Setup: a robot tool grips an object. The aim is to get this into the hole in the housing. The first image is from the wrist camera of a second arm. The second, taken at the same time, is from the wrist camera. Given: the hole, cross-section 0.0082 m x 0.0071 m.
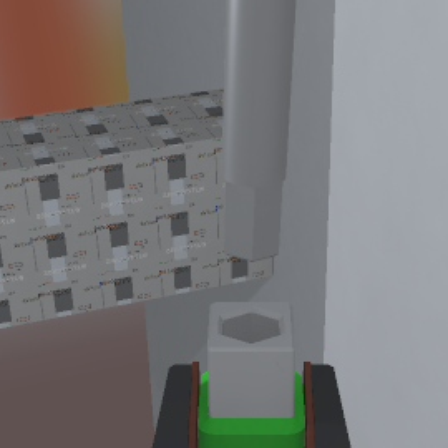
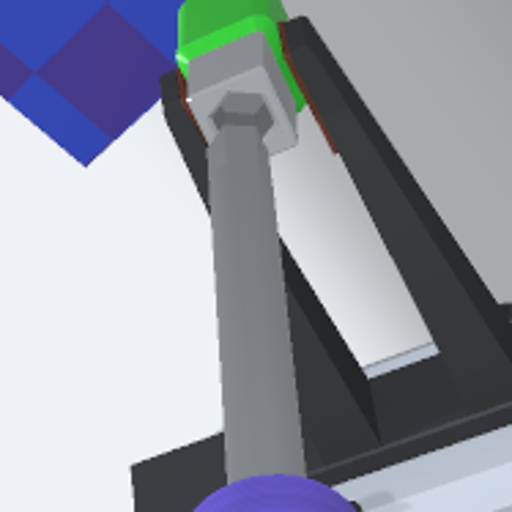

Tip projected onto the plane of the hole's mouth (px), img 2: (237, 111)
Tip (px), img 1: (250, 249)

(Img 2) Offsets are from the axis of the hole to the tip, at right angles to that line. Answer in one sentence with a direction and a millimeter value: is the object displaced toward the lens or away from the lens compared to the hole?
It is displaced 1.6 mm toward the lens.

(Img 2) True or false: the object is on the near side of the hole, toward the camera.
True
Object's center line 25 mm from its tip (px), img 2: (246, 255)
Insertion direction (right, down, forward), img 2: [-0.01, -0.71, 0.71]
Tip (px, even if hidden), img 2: (237, 148)

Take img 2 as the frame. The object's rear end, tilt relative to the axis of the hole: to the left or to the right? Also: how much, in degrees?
2° right

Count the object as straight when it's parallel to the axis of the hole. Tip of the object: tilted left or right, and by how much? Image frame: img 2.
Left by 2°
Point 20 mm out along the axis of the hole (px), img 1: (251, 177)
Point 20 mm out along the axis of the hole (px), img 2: (244, 203)
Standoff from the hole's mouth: 9.6 mm
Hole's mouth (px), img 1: (251, 324)
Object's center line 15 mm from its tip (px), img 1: (255, 135)
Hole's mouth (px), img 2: (243, 122)
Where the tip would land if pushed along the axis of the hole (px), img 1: (250, 316)

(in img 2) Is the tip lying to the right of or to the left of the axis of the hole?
Left

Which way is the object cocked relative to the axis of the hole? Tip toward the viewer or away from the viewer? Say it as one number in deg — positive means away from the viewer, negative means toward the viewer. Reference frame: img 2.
1

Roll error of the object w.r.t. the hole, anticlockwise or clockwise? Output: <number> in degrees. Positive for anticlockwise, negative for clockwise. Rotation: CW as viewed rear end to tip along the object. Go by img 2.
2
